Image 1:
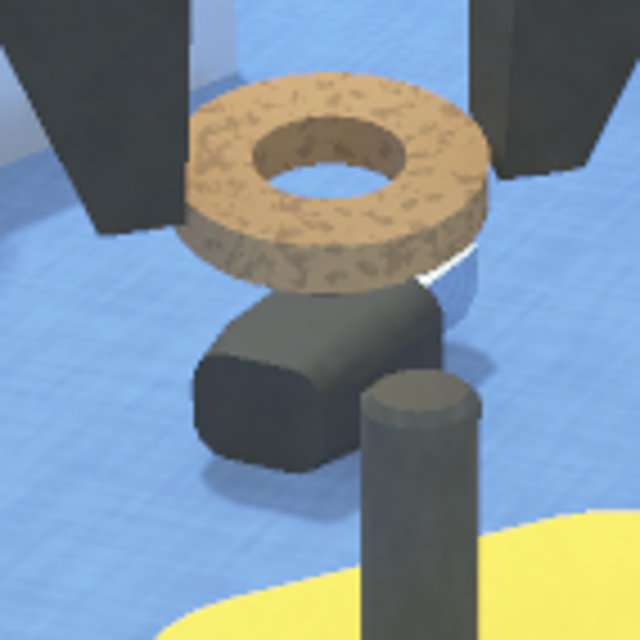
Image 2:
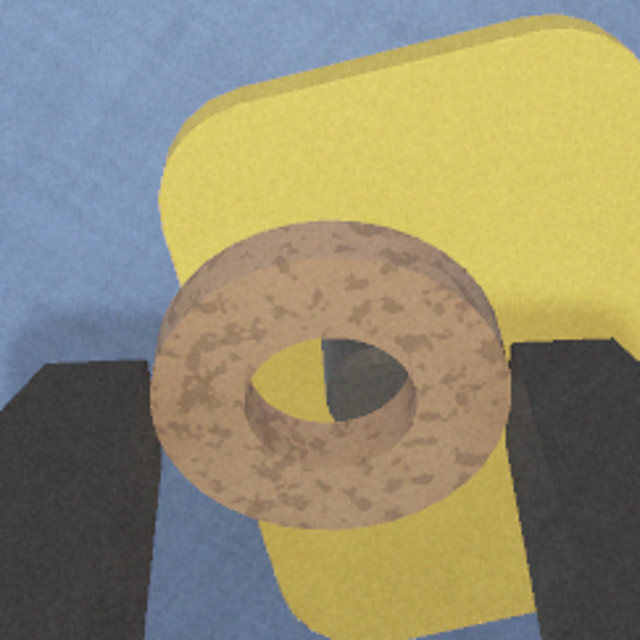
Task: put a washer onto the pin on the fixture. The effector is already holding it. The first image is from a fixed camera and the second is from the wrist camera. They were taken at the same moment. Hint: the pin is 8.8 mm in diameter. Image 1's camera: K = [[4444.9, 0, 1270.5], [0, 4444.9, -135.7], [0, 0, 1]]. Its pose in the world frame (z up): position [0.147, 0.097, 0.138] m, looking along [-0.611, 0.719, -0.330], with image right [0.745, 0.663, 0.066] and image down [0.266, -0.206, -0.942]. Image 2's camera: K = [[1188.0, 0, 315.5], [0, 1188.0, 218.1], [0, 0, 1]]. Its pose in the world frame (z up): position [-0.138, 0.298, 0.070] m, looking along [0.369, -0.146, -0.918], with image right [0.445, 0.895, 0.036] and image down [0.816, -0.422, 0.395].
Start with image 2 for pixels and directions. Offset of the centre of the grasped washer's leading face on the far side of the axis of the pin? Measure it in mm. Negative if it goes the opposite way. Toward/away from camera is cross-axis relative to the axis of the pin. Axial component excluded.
-10.6

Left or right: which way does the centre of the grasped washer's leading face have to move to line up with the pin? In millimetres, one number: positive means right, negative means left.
3.4

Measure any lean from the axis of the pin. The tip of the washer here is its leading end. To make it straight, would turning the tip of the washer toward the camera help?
No

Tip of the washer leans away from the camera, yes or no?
No

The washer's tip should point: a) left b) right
a

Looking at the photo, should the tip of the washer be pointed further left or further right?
It should be pointed further left.
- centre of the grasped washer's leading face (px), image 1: [329, 206]
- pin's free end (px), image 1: [420, 390]
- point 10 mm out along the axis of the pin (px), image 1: [420, 266]
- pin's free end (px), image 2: [381, 400]
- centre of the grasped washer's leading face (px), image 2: [329, 361]
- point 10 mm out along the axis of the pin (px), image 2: [393, 475]
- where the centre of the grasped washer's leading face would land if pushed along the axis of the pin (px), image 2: [322, 288]
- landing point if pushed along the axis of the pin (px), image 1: [330, 339]

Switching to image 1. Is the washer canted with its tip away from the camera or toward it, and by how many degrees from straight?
Tip away from the camera, 10°

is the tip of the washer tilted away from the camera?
yes

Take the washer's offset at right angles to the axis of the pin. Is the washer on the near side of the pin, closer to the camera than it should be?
No

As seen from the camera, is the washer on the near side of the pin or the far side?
far
